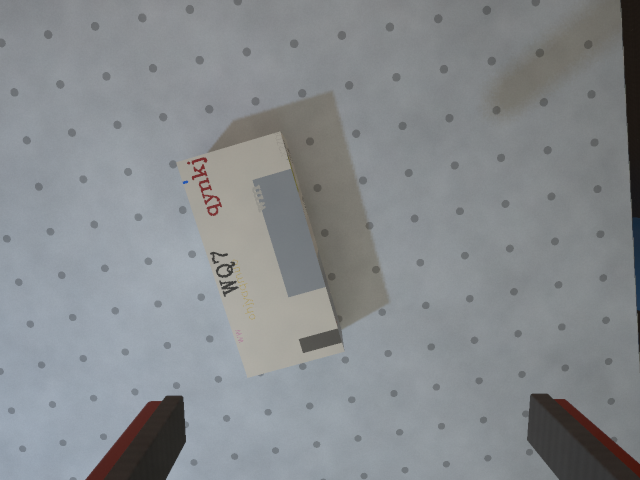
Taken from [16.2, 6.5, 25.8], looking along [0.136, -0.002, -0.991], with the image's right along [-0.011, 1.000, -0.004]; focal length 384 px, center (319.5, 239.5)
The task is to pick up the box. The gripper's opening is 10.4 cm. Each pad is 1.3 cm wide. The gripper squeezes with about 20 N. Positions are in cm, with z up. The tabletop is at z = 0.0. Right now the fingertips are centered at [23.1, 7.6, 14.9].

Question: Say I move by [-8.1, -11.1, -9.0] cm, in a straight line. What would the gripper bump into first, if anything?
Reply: Nothing
